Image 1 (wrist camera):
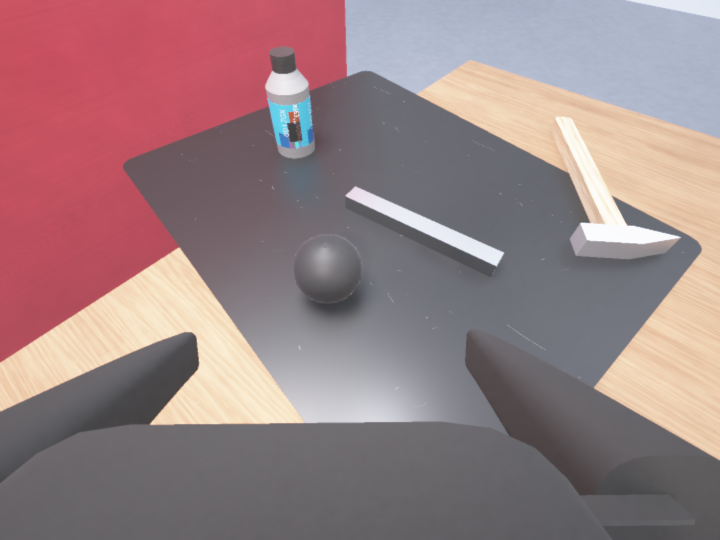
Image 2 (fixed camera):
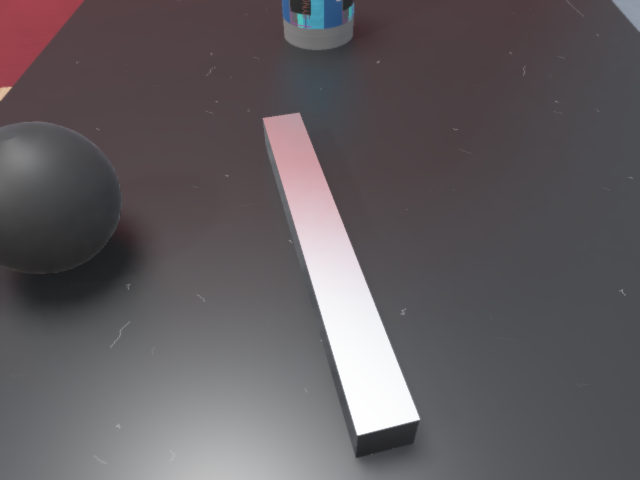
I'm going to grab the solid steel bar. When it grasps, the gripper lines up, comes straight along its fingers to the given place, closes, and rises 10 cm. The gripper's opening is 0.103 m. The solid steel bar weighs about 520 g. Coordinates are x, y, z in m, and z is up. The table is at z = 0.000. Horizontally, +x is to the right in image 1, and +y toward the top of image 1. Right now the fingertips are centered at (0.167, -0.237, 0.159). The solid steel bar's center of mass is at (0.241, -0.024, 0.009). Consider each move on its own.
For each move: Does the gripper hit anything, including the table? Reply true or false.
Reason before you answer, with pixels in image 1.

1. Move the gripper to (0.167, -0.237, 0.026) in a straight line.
Path of the gripper's tip: (332, 349) to (344, 436)
Height above the table: 0.159 m to 0.026 m
Nothing is in the way.
Answer: false

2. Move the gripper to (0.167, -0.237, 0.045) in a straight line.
Path of the gripper's tip: (332, 349) to (343, 429)
Height above the table: 0.159 m to 0.045 m
Nothing is in the way.
Answer: false

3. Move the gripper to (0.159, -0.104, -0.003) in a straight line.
Path of the gripper's tip: (332, 349) to (339, 297)
Height above the table: 0.159 m to -0.003 m
After 0.199 m, a finger hits the table at (398, 306).
Answer: true

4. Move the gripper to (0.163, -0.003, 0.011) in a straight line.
Path of the gripper's tip: (332, 349) to (345, 214)
Height above the table: 0.159 m to 0.011 m
After 0.247 m, the body of the gripper hits the ball at (324, 254).
Answer: true
